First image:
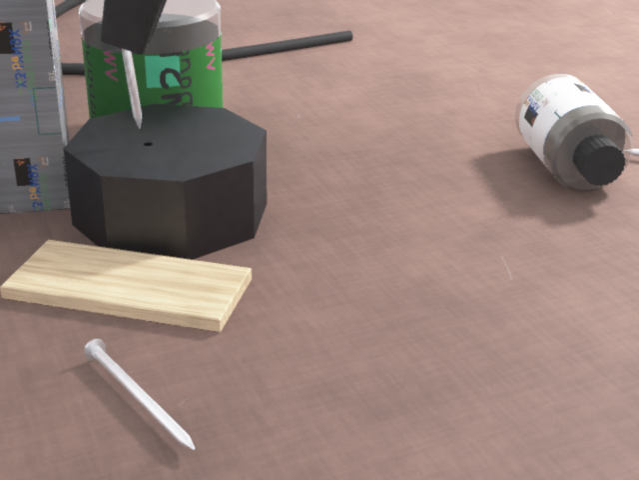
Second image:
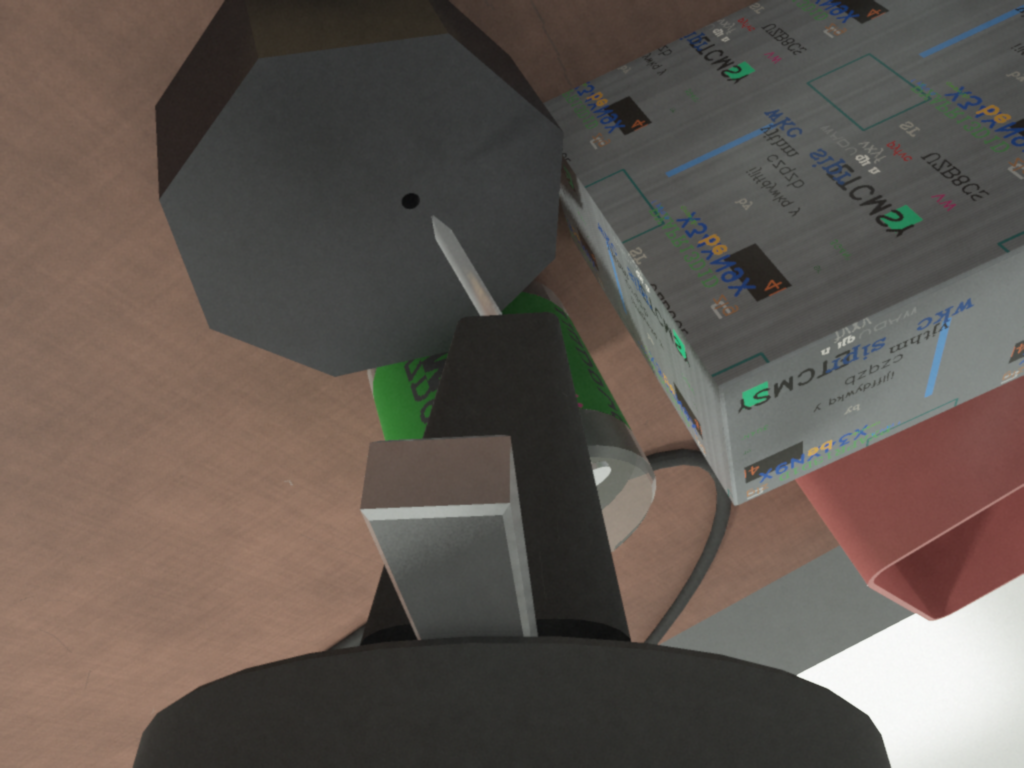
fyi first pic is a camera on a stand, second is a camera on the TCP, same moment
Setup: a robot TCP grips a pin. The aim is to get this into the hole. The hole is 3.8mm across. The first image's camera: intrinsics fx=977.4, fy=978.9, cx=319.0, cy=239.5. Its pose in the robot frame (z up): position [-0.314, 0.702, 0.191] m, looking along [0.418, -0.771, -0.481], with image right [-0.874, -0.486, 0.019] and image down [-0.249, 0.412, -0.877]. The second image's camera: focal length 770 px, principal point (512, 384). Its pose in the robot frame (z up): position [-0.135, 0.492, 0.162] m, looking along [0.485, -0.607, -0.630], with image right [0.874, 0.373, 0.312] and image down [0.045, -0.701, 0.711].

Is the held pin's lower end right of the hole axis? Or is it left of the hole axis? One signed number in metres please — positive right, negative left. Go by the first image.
-0.003
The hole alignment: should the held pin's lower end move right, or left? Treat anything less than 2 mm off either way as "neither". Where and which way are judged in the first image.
right
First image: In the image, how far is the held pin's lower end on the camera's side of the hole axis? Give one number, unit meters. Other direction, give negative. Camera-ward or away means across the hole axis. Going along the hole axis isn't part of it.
-0.001
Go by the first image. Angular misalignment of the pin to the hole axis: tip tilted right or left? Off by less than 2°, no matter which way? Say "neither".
right
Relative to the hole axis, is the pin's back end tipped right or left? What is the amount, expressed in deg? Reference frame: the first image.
left, 5.4°
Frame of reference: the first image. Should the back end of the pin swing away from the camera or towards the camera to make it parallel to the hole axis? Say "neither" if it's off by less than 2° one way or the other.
towards
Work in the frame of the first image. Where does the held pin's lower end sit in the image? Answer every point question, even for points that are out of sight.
(139, 128)
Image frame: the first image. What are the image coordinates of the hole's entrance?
(148, 144)
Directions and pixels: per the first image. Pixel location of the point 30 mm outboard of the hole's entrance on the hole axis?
(143, 72)
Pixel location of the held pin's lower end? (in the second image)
(432, 216)
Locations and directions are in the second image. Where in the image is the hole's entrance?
(410, 201)
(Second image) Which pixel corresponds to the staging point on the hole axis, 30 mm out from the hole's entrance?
(450, 298)
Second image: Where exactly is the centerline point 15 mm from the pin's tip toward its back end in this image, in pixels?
(465, 271)
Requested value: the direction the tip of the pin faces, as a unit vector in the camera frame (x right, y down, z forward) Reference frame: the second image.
[-0.44, -0.77, 0.46]
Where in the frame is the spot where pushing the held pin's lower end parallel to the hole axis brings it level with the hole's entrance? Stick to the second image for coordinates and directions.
(424, 197)
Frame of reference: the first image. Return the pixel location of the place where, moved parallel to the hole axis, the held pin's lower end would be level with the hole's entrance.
(140, 144)
